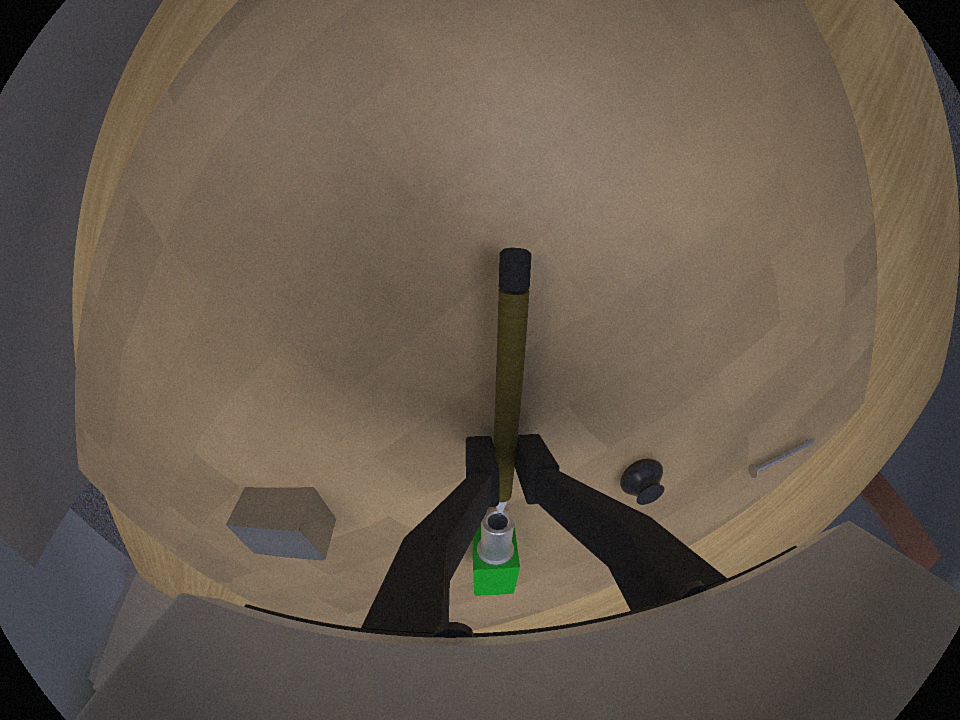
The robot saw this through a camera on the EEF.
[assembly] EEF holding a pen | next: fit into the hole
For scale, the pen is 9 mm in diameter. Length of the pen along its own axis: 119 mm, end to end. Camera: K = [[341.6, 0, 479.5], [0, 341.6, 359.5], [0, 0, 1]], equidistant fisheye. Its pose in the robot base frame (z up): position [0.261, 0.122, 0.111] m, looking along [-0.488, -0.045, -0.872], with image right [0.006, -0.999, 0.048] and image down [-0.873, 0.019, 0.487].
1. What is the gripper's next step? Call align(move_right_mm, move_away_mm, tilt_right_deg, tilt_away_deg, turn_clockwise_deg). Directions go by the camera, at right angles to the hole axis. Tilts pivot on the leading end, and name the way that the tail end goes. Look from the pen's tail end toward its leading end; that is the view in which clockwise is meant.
align(-0.7, -0.1, 0, 0, 0)
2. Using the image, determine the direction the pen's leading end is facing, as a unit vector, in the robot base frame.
[-1.00, 0.00, 0.00]
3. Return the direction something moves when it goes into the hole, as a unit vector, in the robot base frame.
[-1.00, 0.00, 0.00]
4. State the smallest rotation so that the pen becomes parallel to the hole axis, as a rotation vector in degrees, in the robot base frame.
[0, 0, 0]
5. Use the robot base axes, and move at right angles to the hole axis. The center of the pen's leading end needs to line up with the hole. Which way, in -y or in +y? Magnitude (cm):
+y, 0.07 cm
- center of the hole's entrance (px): [497, 520]
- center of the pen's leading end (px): [499, 515]
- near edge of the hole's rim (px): [497, 528]
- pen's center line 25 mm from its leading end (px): [502, 482]
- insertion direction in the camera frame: [-0.01, 0.87, 0.49]
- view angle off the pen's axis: 35 degrees
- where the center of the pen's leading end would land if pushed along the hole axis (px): [499, 520]
